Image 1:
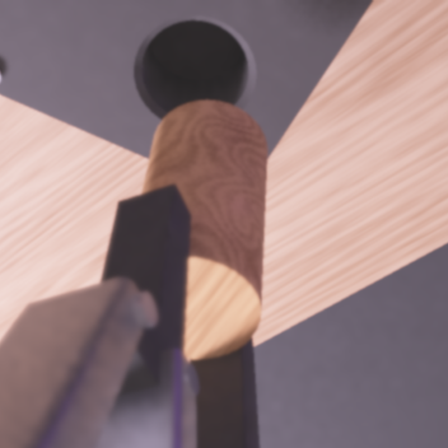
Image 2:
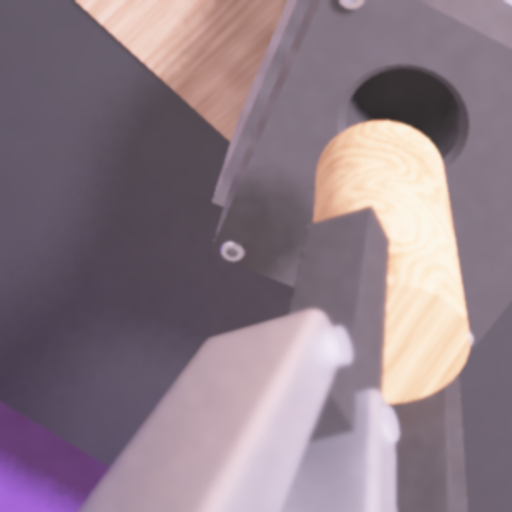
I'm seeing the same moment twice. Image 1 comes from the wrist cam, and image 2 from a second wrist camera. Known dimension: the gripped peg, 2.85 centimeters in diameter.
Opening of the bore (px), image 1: [195, 75]
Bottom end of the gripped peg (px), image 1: [210, 151]
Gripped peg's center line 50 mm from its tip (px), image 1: [191, 292]
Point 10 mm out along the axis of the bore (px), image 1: [194, 94]
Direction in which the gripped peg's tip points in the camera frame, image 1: [0.07, -0.71, 0.70]
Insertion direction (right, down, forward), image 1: [0.00, -0.69, 0.72]
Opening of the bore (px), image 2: [403, 126]
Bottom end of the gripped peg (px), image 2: [380, 179]
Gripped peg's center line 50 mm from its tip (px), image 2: [388, 327]
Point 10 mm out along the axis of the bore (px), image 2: [402, 147]
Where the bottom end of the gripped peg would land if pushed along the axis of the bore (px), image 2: [385, 110]
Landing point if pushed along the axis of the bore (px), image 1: [211, 90]
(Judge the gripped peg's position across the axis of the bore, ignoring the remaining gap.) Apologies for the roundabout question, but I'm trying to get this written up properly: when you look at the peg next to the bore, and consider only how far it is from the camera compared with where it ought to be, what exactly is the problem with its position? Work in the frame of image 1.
It's too far from the camera
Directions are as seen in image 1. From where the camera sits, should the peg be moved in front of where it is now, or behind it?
in front
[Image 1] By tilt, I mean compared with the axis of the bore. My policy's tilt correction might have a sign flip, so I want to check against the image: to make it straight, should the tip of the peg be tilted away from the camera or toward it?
The tip should be tilted away from the camera.
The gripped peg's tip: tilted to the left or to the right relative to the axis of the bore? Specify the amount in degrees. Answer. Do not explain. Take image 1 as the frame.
Right, 4°
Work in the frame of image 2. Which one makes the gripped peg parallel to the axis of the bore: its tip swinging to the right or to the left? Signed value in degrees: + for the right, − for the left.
+4
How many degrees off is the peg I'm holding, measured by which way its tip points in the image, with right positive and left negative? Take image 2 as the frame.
-4°
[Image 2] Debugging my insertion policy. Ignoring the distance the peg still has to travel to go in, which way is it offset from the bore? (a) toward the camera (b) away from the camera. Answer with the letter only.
a
